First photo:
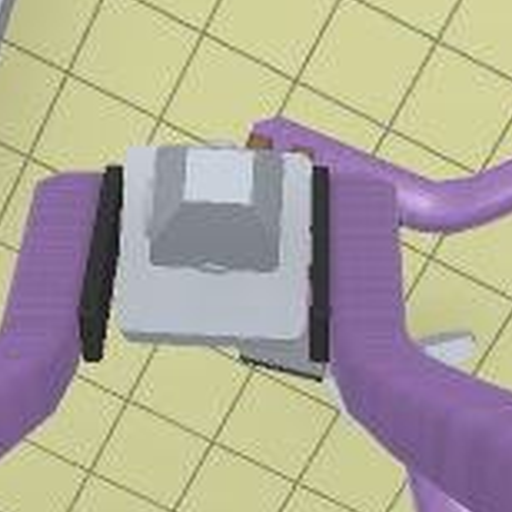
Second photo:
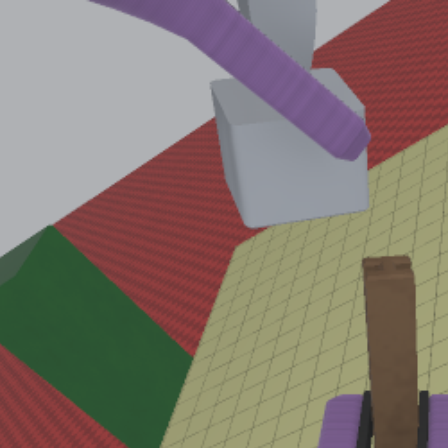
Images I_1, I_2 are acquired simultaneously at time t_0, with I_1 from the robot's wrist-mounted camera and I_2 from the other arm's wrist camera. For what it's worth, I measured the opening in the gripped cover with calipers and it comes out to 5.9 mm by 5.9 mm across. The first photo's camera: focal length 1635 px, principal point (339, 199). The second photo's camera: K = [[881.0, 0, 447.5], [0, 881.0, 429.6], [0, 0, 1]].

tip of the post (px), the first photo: (273, 171)
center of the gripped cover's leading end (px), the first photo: (213, 260)
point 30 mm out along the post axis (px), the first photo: (262, 76)
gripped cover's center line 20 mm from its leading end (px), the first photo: (216, 220)
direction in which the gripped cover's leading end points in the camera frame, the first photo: [-0.08, 0.17, 0.98]
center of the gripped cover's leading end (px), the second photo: (295, 194)
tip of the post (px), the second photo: (387, 265)
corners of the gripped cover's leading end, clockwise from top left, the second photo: (224, 178), (339, 162), (372, 211), (246, 231)
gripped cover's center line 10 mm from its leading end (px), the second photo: (285, 100)
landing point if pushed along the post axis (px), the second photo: (303, 263)
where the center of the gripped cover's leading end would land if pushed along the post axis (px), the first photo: (219, 275)
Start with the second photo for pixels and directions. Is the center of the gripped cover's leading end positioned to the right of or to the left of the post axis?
left
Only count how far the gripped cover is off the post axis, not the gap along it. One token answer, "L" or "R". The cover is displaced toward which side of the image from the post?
L
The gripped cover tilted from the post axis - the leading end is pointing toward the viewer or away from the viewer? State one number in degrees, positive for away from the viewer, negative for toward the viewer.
4
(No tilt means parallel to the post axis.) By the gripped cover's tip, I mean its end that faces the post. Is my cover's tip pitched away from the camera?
Yes.
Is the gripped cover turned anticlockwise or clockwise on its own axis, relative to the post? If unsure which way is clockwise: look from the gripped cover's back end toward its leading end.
anticlockwise
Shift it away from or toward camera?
Toward
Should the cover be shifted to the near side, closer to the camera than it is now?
Yes
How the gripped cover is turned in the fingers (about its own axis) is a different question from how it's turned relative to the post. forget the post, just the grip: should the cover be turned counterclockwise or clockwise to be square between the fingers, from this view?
counterclockwise
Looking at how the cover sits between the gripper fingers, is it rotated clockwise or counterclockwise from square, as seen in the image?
Clockwise
